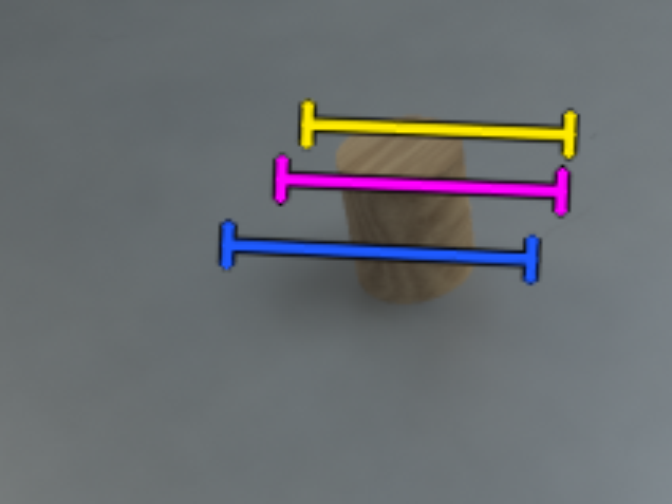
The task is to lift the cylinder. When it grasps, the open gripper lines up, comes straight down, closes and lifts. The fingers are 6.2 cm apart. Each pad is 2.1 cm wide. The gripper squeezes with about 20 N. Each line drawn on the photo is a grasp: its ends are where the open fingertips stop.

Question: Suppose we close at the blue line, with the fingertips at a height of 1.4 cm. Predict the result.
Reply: It's held firmly, and lifts cleanly.
